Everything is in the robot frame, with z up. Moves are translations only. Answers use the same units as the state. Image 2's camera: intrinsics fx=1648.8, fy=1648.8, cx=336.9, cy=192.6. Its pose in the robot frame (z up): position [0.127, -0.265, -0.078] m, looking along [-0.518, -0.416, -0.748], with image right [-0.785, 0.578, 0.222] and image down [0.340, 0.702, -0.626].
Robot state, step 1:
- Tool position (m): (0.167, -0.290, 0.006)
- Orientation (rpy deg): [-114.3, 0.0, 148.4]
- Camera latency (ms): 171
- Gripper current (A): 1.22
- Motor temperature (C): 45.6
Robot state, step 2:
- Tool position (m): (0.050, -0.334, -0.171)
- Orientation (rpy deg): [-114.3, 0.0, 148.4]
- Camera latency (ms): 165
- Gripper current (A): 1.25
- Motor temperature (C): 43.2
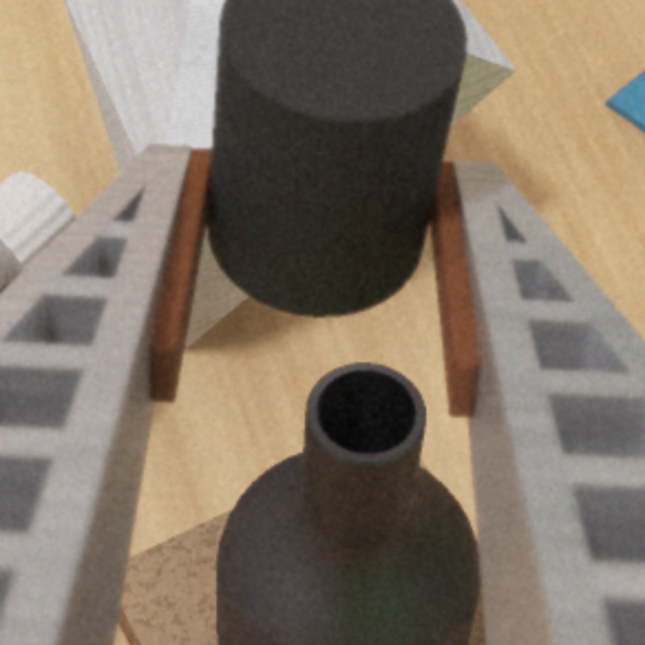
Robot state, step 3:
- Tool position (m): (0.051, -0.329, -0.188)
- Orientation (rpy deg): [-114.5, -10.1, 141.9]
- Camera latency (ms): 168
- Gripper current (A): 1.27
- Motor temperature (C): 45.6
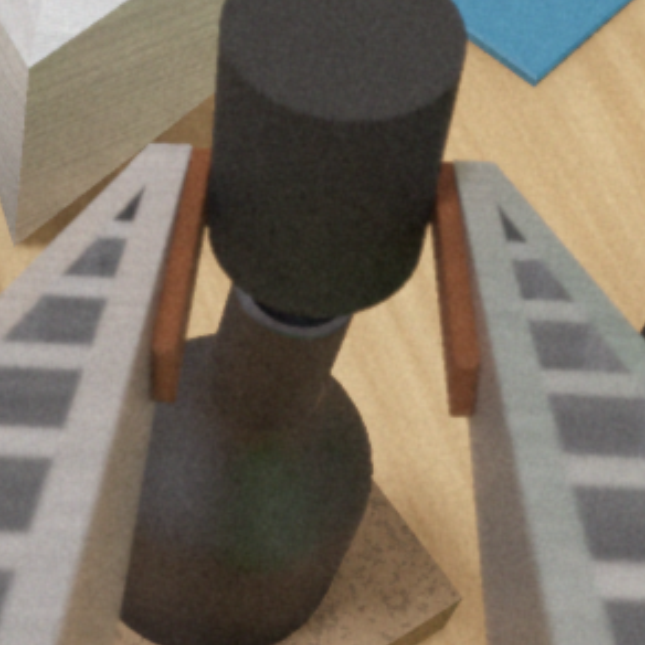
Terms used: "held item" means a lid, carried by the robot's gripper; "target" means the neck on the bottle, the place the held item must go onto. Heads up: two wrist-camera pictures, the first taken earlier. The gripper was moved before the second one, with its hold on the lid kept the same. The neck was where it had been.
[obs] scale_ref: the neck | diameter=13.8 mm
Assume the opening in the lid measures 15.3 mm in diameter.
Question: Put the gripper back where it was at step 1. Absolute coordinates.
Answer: (0.167, -0.290, 0.006)

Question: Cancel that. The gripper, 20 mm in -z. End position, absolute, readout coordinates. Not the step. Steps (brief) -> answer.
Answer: Now at (0.051, -0.329, -0.188)
Move by (0.000, 0.000, -0.020)
x: 0.051 + 0.000 = 0.051
y: -0.329 + 0.000 = -0.329
z: -0.188 - 0.020 = -0.208
=> (0.051, -0.329, -0.208)

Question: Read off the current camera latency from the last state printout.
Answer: 168 ms
